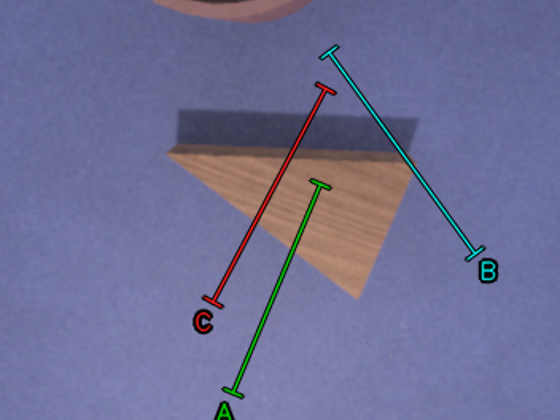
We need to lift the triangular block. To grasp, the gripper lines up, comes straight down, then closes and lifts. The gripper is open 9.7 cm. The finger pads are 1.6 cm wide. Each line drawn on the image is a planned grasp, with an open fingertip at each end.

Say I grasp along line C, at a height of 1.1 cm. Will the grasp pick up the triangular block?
Yes.
